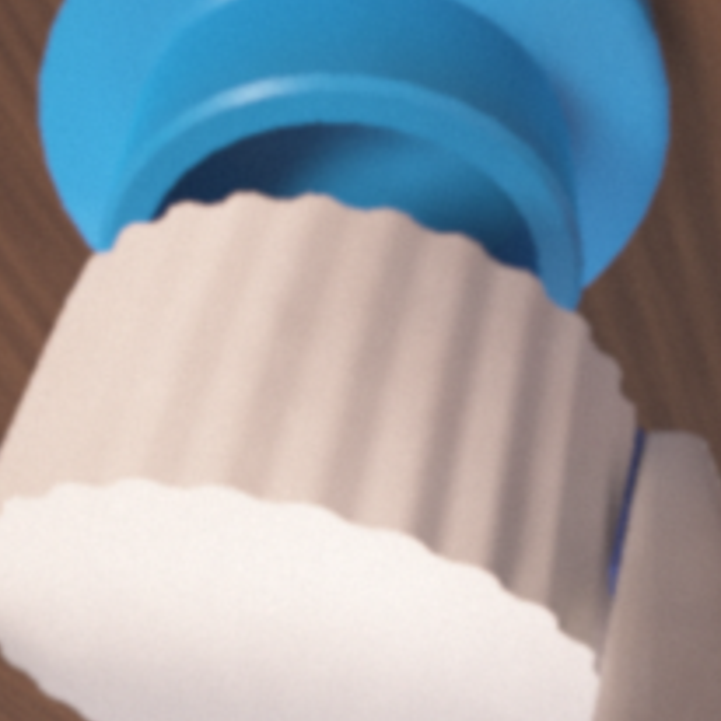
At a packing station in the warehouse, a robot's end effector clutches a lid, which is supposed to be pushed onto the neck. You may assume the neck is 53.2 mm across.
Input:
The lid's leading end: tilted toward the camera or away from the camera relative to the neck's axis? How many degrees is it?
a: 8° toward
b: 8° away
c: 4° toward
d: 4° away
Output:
c
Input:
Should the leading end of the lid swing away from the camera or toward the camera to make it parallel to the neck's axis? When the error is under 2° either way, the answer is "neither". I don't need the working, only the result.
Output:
away
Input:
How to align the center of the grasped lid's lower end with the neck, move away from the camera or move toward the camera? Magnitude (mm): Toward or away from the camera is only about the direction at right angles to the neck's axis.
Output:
4.4 mm toward
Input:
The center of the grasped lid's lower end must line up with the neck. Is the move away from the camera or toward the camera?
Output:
toward
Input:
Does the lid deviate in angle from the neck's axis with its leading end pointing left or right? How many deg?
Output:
10° right
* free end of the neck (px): [339, 285]
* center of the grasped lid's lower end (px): [342, 416]
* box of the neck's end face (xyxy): [108, 90, 574, 436]
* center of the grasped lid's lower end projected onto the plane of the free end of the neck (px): [347, 315]
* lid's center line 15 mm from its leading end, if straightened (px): [338, 538]
